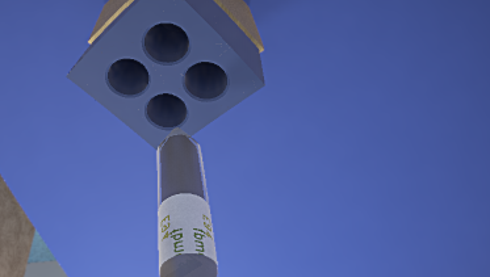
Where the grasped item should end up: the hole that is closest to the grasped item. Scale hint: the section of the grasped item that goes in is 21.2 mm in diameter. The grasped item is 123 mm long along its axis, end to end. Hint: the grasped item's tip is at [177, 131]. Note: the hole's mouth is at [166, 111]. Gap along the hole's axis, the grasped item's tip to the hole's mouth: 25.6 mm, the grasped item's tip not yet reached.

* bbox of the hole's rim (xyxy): [146, 94, 186, 128]
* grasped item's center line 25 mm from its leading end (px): [179, 160]
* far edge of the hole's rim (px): [163, 128]
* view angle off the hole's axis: 31°
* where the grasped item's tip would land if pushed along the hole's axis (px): [181, 108]

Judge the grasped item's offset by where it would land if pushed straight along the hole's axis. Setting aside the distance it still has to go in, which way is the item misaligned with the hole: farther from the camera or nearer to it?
Nearer

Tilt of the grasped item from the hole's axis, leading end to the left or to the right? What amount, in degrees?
8° left

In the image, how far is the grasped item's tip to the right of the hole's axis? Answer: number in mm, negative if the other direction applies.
8.1

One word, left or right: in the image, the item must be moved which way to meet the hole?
left

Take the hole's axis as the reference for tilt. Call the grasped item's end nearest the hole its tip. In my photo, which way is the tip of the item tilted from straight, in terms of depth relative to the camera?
Away from the camera

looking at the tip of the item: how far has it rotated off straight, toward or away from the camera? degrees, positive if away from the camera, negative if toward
+2°
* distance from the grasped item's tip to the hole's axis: 9.3 mm
